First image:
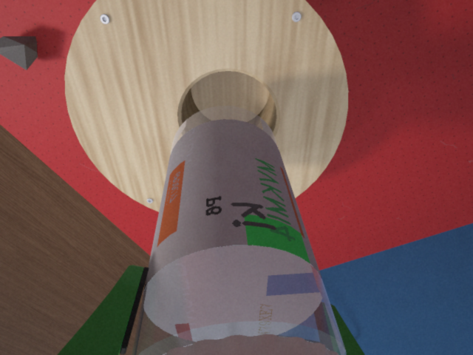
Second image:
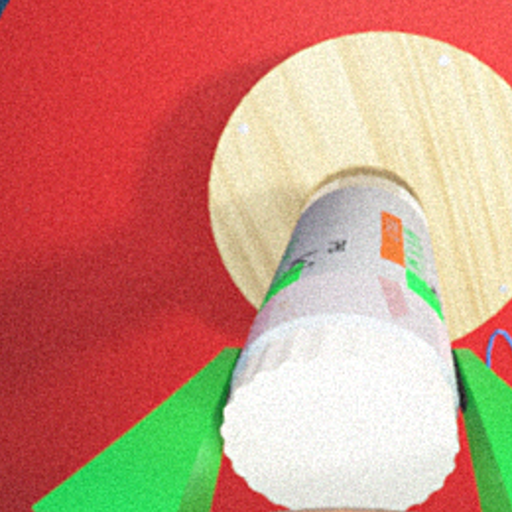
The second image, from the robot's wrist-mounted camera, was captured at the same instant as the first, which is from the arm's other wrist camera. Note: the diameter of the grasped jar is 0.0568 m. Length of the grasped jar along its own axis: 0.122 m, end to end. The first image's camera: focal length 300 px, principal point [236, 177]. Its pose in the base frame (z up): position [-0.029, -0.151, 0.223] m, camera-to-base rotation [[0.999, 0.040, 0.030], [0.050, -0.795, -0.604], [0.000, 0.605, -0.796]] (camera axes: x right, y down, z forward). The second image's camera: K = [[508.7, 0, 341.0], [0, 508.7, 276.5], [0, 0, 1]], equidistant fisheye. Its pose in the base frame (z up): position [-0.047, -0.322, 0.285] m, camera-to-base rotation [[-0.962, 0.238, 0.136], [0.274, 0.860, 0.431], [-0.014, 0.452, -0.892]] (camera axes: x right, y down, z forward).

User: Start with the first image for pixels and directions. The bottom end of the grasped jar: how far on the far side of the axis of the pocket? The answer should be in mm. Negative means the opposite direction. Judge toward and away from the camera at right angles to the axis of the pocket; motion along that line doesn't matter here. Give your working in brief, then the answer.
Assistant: The first image: leading end at [224, 152], pocket at [228, 120]
The second image: leading end at [362, 237], pocket at [361, 227]
Let g be the gap along the axis, d the offset away from the first image's camera, and s the offset to the right in the first image
s ≈ -1.5 mm
In the first image it looks 17.4 mm out along the axis: 0.45 g + 0.89 d + 0.01 s = 17.4
In the second image it looks 4.6 mm out along the axis: 0.36 g - 0.91 d + 0.18 s = 4.6
Solving: g = 27.7 mm, d = 5.6 mm
=> 5.6
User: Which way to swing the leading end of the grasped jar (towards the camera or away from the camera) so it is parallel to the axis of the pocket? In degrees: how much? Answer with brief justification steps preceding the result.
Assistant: Leading end at [224, 152]
50 mm back along its center line: [229, 217]
If it were straight, that would be at [220, 217]
The difference has a component of 0.5 px away from the camera
At about 1.72 px/mm, that's 0.5 / 1.72 = 0.3 mm
Its rear end leans asin(0.3 / 50) = 0° that way
=> 0°
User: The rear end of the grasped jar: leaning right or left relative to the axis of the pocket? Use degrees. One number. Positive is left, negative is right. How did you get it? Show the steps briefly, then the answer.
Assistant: Leading end at [224, 152]
50 mm back along its center line: [229, 217]
If it were straight, that would be at [220, 217]
The difference has a component of 8.1 px right
At about 2.4 px/mm, that's 8.1 / 2.4 = 3.4 mm
Its rear end leans asin(3.4 / 50) = 4° that way, so its leading end points left
=> -4
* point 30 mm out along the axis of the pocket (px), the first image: [227, 146]
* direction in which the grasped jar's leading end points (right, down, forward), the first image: [-0.07, -0.61, 0.79]
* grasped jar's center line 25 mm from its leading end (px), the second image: [359, 263]
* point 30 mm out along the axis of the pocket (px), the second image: [362, 252]
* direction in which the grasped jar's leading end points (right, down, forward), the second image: [0.08, -0.46, 0.88]
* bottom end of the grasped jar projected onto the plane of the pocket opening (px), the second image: [361, 215]
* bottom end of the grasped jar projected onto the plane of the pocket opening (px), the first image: [226, 128]
